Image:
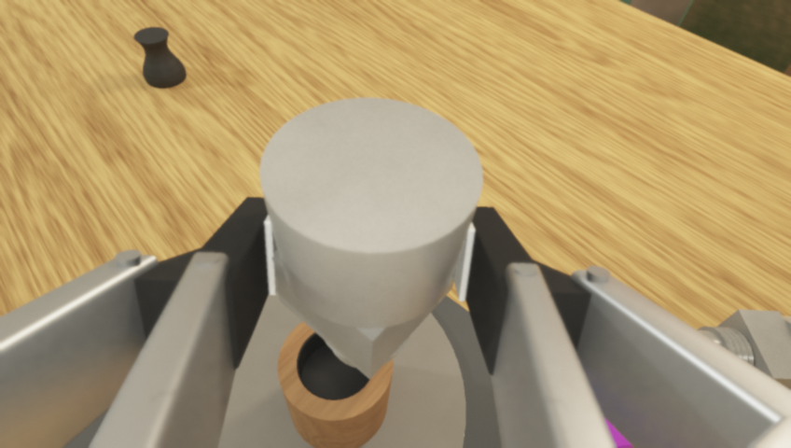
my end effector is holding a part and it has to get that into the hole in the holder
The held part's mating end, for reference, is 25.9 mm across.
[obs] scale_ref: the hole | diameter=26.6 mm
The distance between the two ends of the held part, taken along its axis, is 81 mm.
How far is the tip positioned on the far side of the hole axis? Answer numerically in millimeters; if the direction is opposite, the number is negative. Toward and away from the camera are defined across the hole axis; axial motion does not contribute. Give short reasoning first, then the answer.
Tip at (366, 336), hole at (336, 360)
Gap along the axis ≈ 10.7 mm
Pushed straight in, it lands at (365, 349)
Its miss has a component of 9.9 px away from the camera
Scale that way ≈ 2.64 px/mm
Offset = 9.9 / 2.64 = 3.8 mm
So: +3.8

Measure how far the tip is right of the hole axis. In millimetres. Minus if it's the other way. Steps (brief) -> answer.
Tip at (366, 336), hole at (336, 360)
Gap along the axis ≈ 10.7 mm
Pushed straight in, it lands at (365, 349)
Its miss has a component of 29.9 px right
Scale that way ≈ 2.8 px/mm
Offset = 29.9 / 2.8 = 10.7 mm
So: +10.7

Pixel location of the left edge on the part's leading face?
(332, 337)

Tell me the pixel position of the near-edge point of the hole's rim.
(336, 398)

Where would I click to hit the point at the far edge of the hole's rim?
(336, 326)

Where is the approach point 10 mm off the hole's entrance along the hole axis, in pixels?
(335, 348)

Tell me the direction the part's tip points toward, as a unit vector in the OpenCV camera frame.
[-0.07, 0.64, 0.77]
